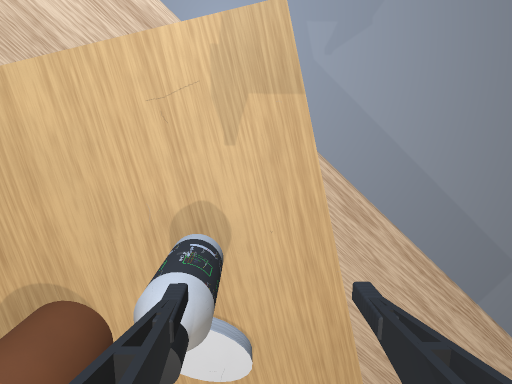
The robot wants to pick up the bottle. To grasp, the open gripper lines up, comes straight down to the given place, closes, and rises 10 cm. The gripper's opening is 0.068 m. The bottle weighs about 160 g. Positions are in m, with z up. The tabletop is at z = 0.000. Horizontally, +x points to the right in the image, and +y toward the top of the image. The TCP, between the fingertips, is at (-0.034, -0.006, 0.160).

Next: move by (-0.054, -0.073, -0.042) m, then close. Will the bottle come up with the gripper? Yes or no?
No
